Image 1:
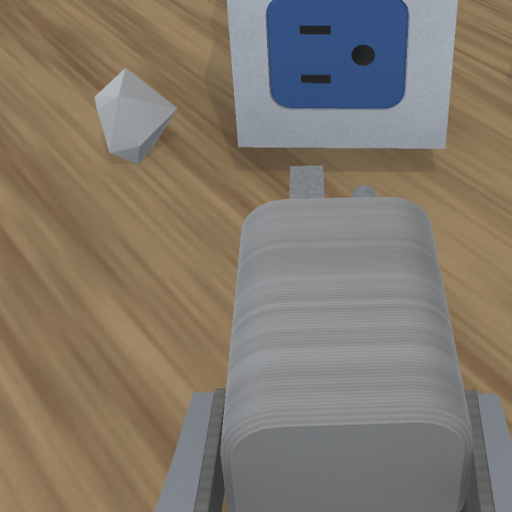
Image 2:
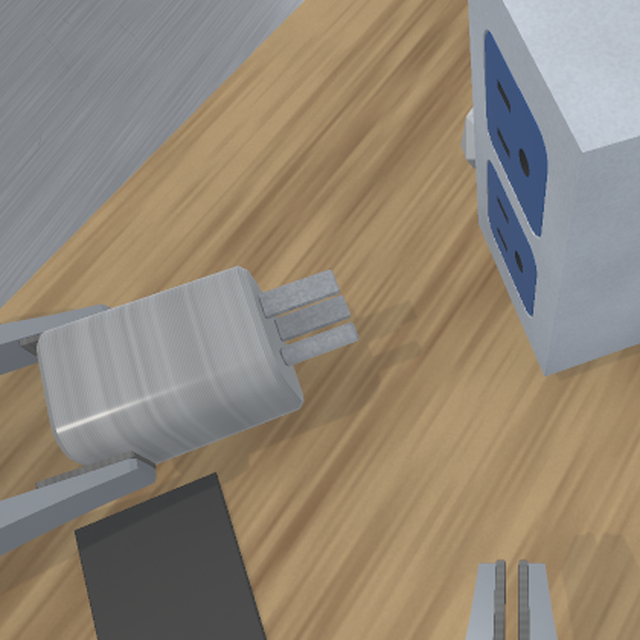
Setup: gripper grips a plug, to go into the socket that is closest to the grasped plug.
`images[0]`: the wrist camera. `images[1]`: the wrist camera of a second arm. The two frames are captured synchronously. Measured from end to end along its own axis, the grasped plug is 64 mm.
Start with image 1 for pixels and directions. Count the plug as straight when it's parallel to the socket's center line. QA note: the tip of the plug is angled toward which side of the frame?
Left
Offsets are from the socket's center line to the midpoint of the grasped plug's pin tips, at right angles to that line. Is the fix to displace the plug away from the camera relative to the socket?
No
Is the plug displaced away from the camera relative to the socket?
Yes
